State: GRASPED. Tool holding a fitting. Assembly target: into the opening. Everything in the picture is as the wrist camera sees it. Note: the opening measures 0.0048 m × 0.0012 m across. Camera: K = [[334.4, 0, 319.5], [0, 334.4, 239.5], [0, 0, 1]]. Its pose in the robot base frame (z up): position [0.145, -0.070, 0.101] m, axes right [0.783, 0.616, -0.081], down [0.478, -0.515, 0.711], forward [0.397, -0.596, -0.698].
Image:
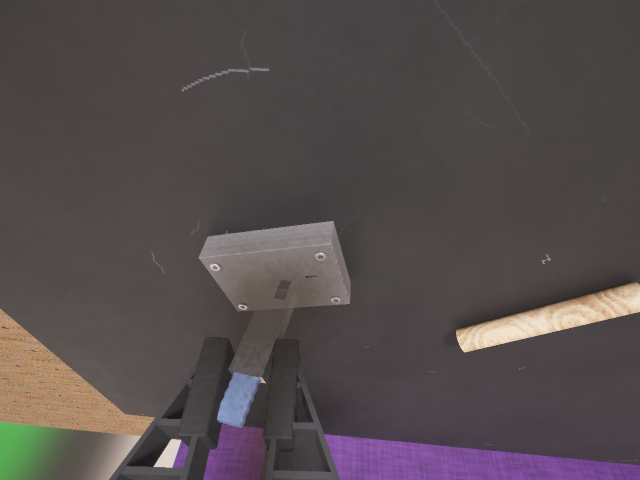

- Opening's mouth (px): (311, 276)
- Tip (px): (286, 281)
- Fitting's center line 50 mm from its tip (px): (237, 399)
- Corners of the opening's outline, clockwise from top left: (305, 276), (316, 275), (316, 277), (306, 278)
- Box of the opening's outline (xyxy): [305, 275, 316, 278]
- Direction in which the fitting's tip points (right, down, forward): [0.26, -0.71, 0.66]
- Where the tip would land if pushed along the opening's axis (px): (286, 279)

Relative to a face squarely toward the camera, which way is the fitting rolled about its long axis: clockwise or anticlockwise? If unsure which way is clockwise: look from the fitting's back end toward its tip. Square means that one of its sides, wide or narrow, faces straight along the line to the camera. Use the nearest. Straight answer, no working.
Anticlockwise

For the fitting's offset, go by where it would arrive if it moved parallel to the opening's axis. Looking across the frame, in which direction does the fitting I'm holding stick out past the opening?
To the left.

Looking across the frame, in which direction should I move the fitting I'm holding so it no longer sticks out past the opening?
To the right.

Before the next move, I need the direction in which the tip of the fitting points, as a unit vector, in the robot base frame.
[0.13, 0.13, -0.98]

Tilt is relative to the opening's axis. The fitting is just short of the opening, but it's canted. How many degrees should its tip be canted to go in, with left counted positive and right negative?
+10°

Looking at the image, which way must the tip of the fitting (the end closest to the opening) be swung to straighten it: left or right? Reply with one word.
left

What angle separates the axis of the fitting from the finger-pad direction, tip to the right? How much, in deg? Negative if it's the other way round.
14

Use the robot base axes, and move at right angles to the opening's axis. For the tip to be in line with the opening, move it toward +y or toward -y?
+y

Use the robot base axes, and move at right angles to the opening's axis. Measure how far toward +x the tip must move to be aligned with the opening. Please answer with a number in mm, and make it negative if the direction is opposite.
6.7

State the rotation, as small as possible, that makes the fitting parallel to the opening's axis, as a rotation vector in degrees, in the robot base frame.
[-8, 7, 0]

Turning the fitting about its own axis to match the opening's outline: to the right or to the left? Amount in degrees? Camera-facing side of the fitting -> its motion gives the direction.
Unclear from this view: probably between 29° left and 6° right. A closer look or another angle would help.

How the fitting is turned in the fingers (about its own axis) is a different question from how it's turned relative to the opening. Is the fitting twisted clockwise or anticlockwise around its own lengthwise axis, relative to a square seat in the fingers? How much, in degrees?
Can't tell exactly from this view: somewhere between 12° clockwise and 24° anticlockwise. A closer look or another angle would help.

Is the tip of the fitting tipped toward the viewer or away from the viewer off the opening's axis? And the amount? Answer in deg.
Toward, 3°

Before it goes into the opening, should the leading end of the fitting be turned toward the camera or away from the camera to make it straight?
away

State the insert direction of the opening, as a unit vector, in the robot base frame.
[0.00, 0.00, -1.00]

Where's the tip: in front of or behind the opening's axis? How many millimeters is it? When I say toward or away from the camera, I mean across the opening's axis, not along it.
Behind, 4.1 mm

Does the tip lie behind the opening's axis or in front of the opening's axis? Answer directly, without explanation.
Behind
